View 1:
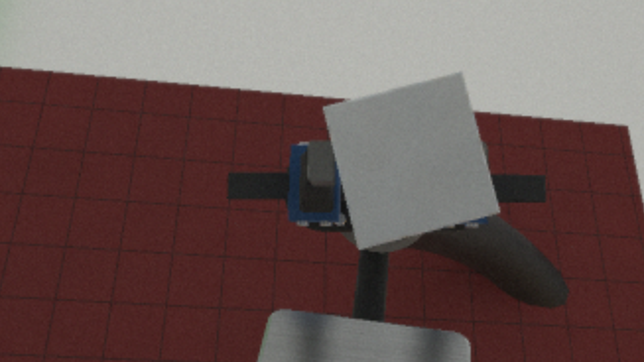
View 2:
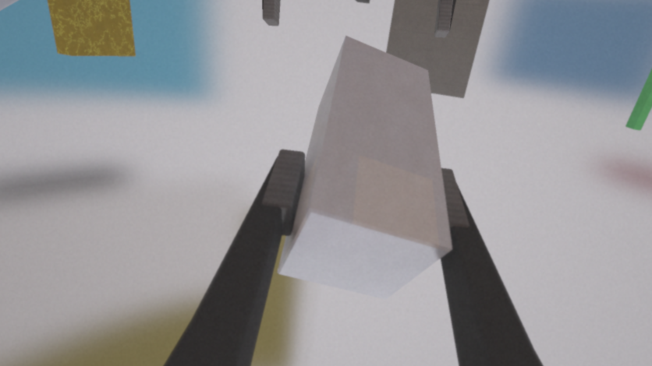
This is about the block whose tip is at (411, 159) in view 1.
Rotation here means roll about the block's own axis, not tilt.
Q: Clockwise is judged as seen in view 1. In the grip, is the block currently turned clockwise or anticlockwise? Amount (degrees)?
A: anticlockwise, 15°
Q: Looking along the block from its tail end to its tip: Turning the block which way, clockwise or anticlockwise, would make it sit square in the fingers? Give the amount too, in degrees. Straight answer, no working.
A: anticlockwise, 15°
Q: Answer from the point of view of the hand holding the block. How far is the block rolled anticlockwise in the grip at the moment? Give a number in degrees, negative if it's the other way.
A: -15
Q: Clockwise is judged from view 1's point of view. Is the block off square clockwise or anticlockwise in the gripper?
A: anticlockwise
